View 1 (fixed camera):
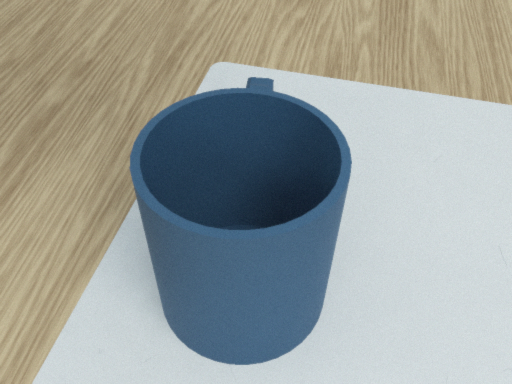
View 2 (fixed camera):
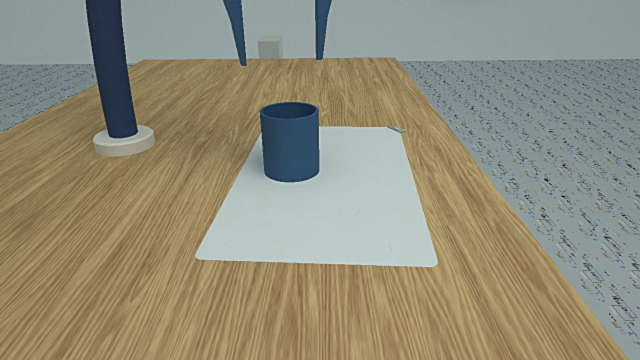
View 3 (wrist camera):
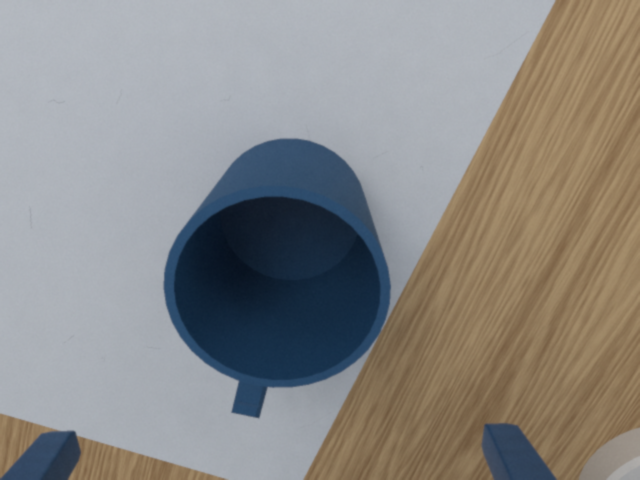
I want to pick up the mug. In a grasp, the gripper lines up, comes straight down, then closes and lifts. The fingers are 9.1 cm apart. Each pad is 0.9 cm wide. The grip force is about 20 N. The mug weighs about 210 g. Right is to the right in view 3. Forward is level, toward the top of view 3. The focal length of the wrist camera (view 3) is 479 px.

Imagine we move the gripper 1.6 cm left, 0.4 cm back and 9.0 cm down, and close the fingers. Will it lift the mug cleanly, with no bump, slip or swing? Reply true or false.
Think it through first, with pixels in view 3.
Open fingertips: (144, 281) and (370, 277)
Their height above the table: 5.9 cm
Way in: a finger hits the mug at (389, 303).
Answer: false
